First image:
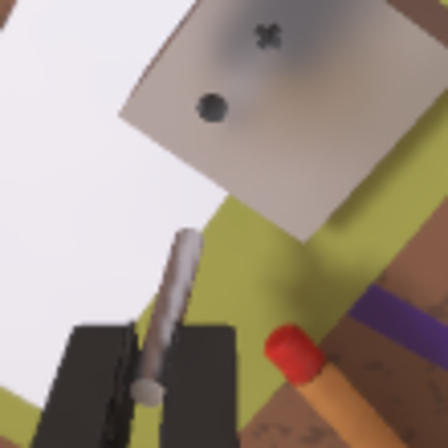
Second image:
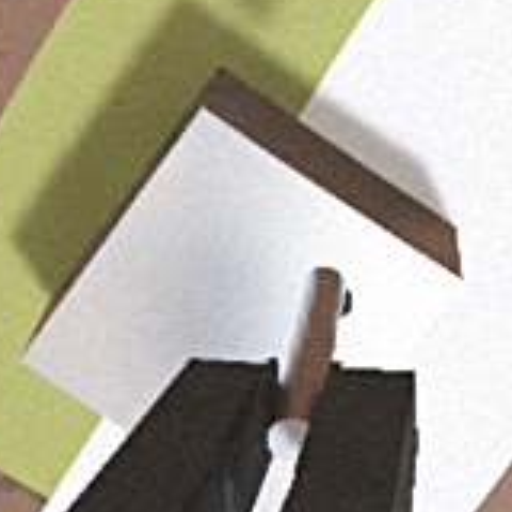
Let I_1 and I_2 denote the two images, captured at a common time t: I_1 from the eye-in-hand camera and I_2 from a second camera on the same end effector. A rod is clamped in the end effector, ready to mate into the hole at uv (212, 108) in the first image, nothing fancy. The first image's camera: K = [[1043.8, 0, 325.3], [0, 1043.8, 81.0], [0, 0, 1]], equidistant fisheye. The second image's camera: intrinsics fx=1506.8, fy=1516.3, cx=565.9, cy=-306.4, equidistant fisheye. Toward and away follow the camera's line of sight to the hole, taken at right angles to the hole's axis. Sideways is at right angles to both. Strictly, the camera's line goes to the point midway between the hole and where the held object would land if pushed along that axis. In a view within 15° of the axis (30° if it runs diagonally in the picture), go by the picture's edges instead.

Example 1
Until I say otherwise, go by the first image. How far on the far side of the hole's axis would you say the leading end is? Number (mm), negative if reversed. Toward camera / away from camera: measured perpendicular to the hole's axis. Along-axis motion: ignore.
10.1
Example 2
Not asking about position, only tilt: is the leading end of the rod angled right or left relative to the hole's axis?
left
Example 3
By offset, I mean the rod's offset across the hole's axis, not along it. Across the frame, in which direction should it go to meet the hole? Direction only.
left
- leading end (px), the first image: (189, 240)
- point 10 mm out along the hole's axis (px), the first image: (199, 139)
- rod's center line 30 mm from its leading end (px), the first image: (150, 381)
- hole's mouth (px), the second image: (332, 301)
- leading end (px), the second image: (324, 284)
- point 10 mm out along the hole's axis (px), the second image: (330, 338)
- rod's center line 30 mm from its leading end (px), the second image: (296, 429)
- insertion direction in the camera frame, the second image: [-0.12, -0.03, 0.99]
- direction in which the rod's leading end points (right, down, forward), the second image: [-0.07, -0.03, 1.00]
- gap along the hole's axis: 19.6 mm
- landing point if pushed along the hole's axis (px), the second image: (331, 214)
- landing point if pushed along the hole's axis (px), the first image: (214, 170)
